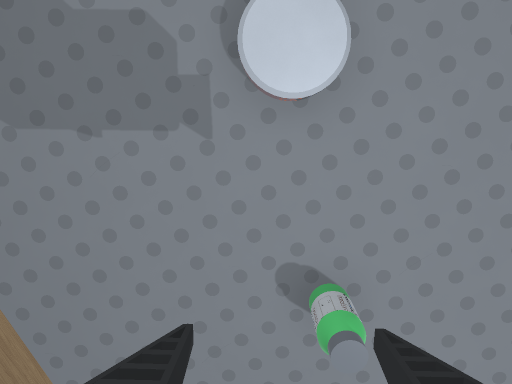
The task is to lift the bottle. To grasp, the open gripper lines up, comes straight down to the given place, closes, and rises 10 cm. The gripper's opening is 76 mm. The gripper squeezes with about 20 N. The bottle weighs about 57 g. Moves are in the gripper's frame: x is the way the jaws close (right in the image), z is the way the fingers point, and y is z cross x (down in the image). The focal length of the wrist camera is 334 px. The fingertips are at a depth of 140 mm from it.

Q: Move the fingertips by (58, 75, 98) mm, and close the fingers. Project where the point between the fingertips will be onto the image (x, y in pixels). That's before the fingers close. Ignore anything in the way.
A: (350, 347)

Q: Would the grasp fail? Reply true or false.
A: false
